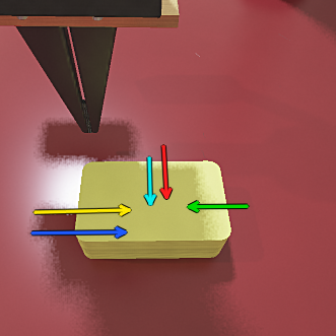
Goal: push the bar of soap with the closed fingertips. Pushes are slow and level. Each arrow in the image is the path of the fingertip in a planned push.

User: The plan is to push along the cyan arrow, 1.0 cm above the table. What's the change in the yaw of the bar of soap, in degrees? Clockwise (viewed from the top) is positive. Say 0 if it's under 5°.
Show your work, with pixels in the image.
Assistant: The push goes from (149, 158) to (150, 203).
In the image, it goes mostly down.
The center of mass is at (151, 209).
The push's line passes through the center of mass.
Pushing down, through the center of mass, slides it with almost no turn.
Answer: 0
